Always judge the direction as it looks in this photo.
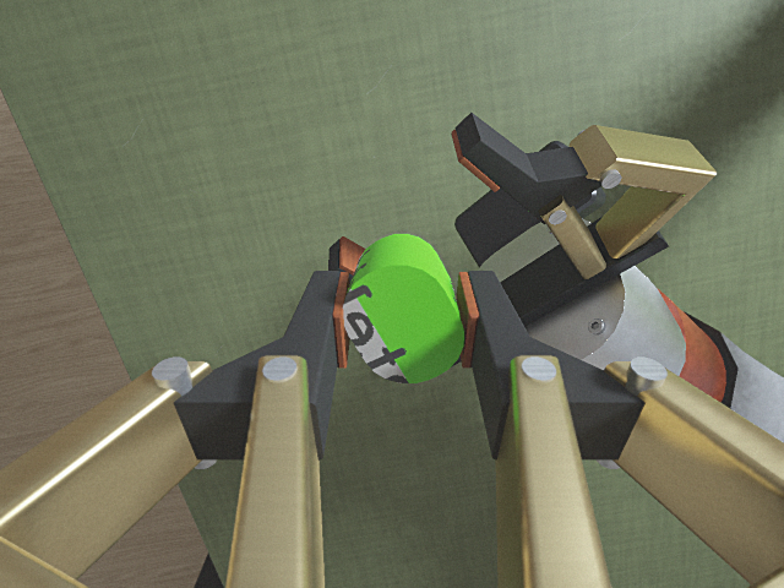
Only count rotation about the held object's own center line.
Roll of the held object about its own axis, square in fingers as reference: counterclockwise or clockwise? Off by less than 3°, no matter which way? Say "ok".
Counterclockwise
